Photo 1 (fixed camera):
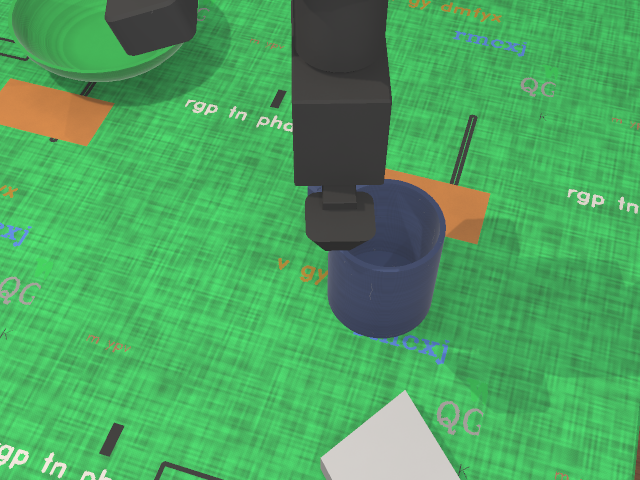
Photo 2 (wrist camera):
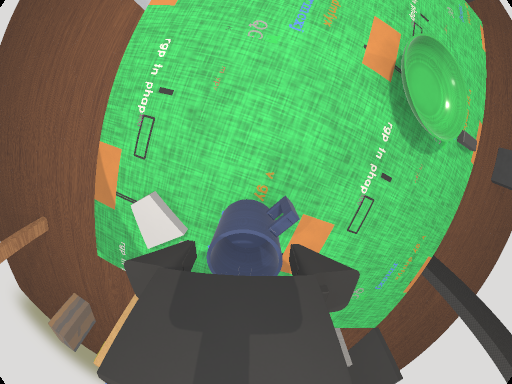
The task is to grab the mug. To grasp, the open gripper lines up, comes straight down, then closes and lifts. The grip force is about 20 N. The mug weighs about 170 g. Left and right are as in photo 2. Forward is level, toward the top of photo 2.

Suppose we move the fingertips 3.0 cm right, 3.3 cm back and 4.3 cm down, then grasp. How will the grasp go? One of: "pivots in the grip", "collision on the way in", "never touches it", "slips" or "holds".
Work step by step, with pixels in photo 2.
Open fingertips: (242, 253) and (310, 253)
Their height above the table: 6.3 cm
Way in: clear.
The fingers overlap it by 1.4 cm from their tips.
Width at the pads: 0.4 cm
Once gripped, the pads press on it head-on.
Weight: about 170 g
Center of mass: (250, 235), 2.9 cm horizontally from the middle of where it's gripped
The pads can hold that.
Answer: holds

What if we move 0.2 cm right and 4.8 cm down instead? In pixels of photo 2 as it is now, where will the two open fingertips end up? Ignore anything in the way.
(211, 221) and (283, 223)

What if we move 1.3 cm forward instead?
(193, 234) and (291, 237)
